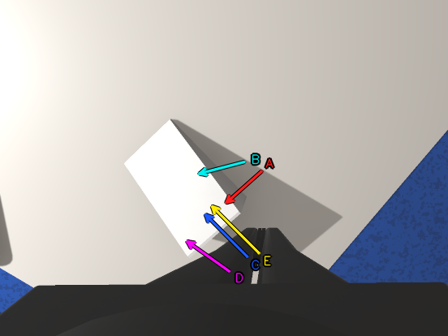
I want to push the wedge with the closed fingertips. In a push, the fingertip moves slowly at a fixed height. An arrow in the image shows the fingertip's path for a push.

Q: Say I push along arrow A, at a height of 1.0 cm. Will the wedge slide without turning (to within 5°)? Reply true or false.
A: false
